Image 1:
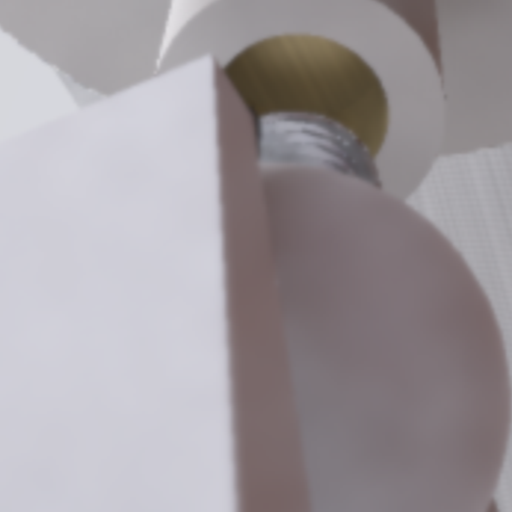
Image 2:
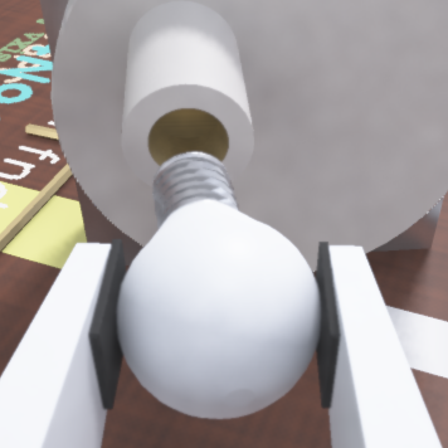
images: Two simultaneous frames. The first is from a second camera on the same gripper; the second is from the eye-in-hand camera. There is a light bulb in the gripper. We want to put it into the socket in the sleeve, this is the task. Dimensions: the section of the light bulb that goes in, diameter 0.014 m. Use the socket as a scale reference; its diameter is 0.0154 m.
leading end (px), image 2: (190, 182)
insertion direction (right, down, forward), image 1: [-0.04, -0.55, 0.84]
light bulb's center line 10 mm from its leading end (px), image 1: (289, 246)
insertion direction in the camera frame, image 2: [-0.14, -0.66, 0.74]
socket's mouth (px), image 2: (188, 143)

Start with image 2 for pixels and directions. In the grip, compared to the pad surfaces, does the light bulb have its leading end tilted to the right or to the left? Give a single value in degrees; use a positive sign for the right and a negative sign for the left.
-12
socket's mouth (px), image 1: (299, 115)
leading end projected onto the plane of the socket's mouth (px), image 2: (188, 144)
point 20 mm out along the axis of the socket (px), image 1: (290, 242)
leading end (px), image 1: (295, 189)

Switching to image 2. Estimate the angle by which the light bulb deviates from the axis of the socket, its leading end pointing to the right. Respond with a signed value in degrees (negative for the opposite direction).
-6
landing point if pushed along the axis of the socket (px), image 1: (300, 115)
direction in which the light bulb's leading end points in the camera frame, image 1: [-0.03, -0.45, 0.89]
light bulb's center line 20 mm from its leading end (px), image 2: (208, 260)

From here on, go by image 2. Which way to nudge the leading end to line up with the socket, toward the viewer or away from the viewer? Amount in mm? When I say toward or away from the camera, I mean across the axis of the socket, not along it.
0 mm

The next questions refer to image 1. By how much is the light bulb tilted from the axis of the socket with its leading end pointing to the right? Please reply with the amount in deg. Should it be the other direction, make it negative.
1
